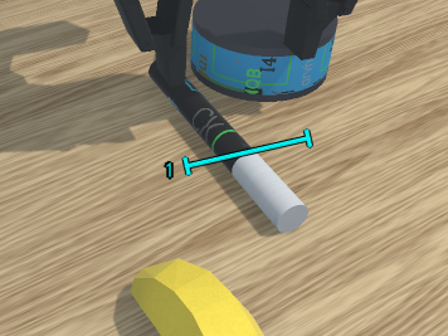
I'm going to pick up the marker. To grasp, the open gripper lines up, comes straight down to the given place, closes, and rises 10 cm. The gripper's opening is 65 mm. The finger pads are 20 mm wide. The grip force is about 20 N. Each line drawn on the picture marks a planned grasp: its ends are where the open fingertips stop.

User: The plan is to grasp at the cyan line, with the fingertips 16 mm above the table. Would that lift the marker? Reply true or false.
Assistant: false
